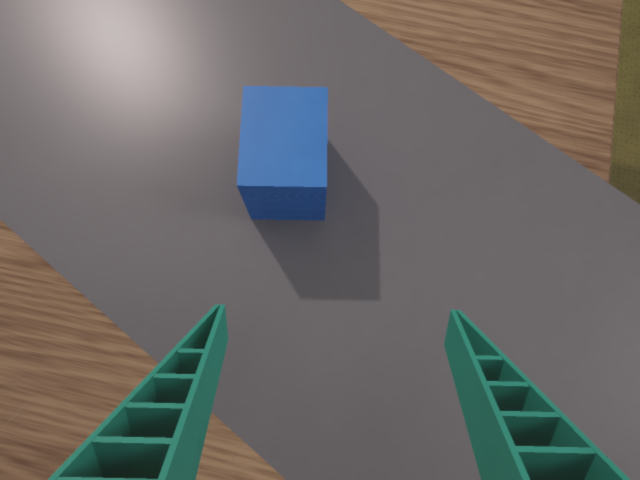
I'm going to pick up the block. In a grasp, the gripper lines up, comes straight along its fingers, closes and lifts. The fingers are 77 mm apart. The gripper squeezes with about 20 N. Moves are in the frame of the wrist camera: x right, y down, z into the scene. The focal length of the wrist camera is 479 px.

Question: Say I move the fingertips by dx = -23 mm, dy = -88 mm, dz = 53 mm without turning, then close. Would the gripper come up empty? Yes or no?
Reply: No
